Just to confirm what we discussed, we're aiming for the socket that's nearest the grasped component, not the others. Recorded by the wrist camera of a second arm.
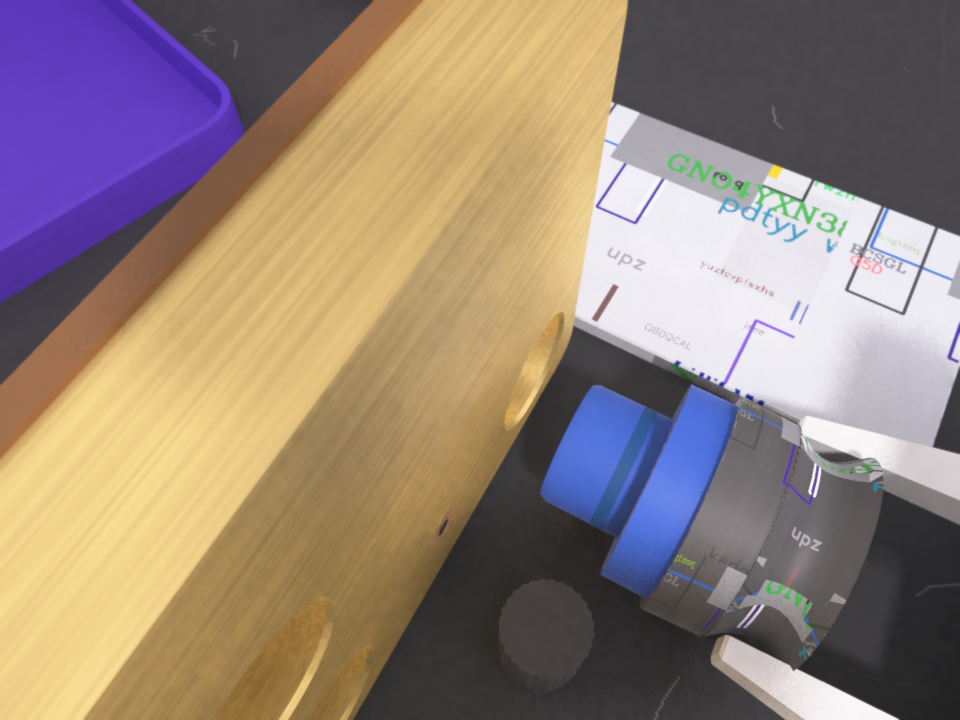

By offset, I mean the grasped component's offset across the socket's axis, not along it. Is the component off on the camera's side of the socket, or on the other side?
the camera's side
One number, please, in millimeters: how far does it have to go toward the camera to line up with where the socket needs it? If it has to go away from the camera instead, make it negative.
-6.8 mm
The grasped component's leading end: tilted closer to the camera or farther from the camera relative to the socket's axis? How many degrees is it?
1° closer
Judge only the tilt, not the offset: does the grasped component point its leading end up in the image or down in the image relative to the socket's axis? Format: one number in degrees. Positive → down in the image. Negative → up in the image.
0
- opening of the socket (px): (535, 371)
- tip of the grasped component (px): (567, 440)
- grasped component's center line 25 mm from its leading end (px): (673, 492)
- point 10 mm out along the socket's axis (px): (573, 390)
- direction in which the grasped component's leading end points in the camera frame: [-0.88, -0.42, 0.23]
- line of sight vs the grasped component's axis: 85°
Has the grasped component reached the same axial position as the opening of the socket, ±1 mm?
no
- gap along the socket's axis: 14.4 mm
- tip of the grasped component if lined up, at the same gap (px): (591, 398)
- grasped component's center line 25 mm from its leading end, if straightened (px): (673, 492)
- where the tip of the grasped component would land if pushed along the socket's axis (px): (509, 411)
